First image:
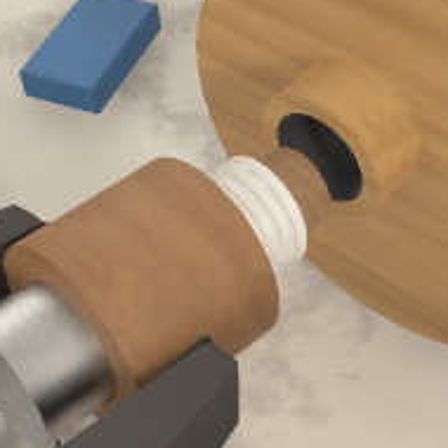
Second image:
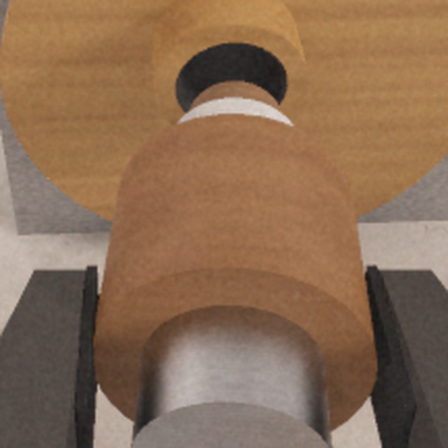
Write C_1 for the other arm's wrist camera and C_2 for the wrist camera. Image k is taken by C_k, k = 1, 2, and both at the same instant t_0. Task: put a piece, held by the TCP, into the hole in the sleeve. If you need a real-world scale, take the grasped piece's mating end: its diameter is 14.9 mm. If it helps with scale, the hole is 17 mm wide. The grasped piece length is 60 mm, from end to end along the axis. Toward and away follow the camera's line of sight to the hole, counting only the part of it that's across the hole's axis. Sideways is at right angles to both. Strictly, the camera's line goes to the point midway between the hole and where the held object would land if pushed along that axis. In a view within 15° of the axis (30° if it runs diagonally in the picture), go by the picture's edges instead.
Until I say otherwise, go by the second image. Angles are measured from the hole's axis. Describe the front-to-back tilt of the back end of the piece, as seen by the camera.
Leaning toward the camera
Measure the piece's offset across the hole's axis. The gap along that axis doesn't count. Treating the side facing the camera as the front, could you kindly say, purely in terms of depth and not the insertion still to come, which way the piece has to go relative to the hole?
Toward the front
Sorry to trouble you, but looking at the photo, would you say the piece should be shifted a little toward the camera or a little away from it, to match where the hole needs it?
toward
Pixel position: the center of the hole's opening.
(231, 87)
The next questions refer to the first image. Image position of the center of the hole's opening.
(318, 158)
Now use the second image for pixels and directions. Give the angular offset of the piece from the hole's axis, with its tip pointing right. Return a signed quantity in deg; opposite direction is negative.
5
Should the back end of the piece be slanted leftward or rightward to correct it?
It should be slanted rightward.
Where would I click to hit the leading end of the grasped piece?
(235, 117)
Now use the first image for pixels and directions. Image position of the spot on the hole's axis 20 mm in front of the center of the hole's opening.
(242, 230)
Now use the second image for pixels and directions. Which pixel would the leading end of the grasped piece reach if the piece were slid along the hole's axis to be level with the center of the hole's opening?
(231, 96)
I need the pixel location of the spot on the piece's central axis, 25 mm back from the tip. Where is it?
(233, 227)
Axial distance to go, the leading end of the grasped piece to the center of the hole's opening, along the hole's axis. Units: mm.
5.3 mm
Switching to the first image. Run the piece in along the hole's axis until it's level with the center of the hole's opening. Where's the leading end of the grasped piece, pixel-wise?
(320, 166)
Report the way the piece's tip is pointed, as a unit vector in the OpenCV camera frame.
[0.72, -0.50, 0.49]
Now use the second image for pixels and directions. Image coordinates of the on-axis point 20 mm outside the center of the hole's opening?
(244, 175)
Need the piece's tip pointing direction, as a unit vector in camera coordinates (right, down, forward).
[0.08, -0.54, 0.84]
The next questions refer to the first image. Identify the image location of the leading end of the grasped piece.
(300, 184)
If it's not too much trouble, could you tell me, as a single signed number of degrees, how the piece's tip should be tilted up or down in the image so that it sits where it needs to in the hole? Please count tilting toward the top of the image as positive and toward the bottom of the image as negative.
+8°
